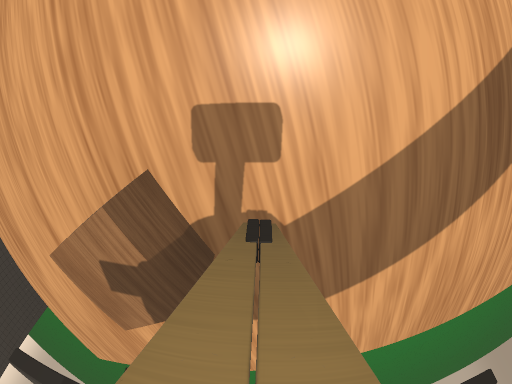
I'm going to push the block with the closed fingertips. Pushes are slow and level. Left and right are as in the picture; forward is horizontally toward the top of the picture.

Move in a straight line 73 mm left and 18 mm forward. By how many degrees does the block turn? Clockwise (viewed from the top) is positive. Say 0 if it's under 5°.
-32
